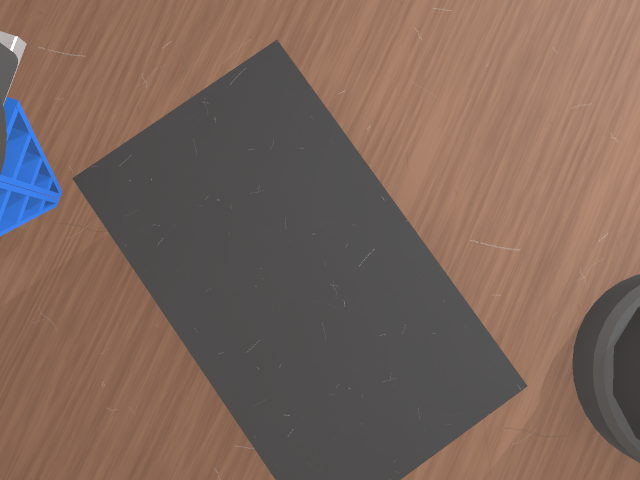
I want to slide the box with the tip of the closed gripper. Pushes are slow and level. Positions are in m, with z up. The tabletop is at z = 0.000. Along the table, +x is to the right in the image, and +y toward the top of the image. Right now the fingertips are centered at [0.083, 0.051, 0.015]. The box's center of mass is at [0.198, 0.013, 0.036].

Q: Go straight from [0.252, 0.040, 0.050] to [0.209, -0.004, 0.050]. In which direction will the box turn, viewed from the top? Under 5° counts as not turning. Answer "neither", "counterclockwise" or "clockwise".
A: clockwise
